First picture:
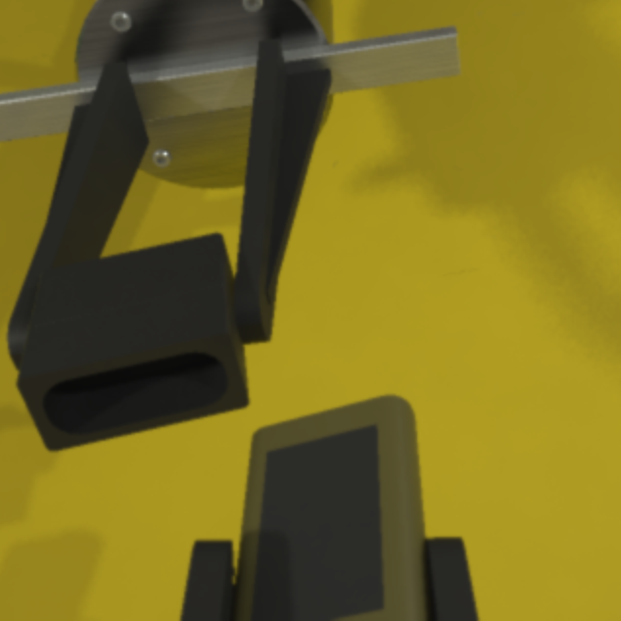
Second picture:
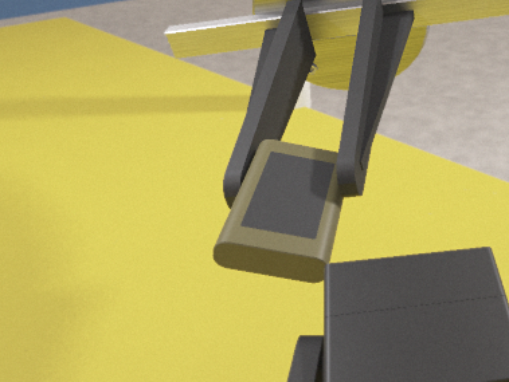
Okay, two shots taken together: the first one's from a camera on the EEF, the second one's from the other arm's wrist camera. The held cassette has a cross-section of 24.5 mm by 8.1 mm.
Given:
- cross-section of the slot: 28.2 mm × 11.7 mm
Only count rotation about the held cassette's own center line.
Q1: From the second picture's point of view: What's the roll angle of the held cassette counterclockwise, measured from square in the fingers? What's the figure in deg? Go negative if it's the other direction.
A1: -21.1
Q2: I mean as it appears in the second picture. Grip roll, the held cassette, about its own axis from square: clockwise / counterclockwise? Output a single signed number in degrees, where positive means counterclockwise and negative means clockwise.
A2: -21.1
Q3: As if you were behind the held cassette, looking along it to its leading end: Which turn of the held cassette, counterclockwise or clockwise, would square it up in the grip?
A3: Clockwise
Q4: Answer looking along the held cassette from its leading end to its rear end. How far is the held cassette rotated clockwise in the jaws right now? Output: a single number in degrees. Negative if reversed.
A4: 21.1
